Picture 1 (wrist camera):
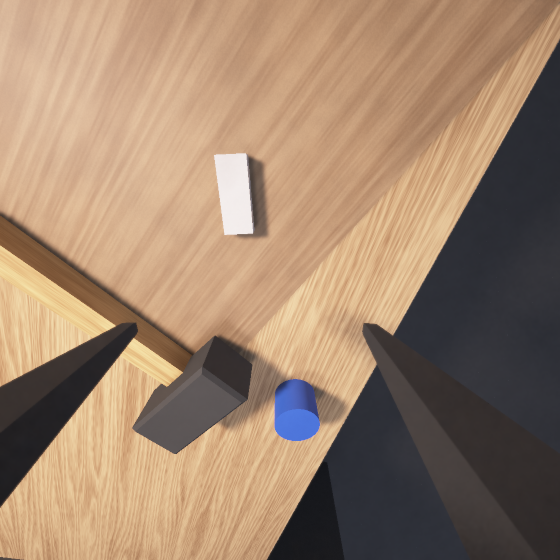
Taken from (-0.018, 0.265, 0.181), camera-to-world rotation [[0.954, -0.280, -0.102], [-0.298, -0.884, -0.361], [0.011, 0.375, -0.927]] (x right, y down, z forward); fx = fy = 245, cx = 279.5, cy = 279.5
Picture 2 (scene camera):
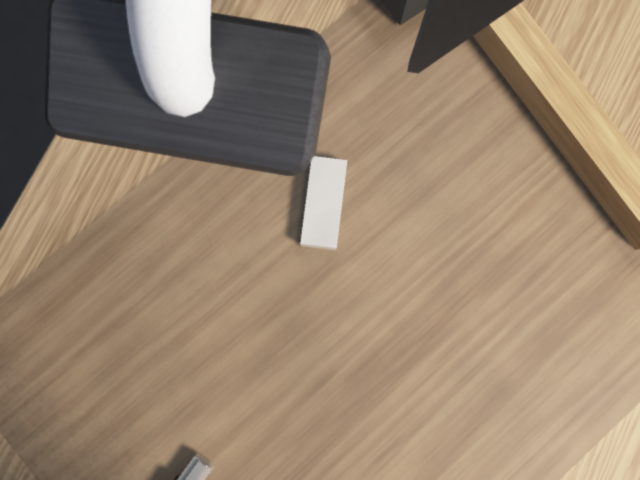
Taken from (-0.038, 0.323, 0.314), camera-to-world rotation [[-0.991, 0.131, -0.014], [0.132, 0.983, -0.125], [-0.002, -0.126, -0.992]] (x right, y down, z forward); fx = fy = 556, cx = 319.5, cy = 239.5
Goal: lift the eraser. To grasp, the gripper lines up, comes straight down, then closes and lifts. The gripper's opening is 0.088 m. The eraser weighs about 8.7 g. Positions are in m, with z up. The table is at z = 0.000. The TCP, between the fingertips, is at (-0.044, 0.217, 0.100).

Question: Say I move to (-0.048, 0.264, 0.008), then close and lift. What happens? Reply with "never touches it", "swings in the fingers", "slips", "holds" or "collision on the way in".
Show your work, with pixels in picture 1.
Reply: Open fingertips: (168, 196) and (299, 197)
Their height above the table: 0.008 m
Way in: clear.
The fingers overlap it by 0.003 m from their tips.
Width at the pads: 0.019 m
Once gripped, the pads press on it head-on.
Weight: about 8.7 g
Center of mass: (236, 195), 0.001 m horizontally from the middle of where it's gripped
The pads can hold that.
Answer: holds

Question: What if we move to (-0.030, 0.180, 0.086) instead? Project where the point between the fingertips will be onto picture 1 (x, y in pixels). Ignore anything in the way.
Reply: (306, 367)

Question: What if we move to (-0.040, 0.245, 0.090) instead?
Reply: (237, 251)
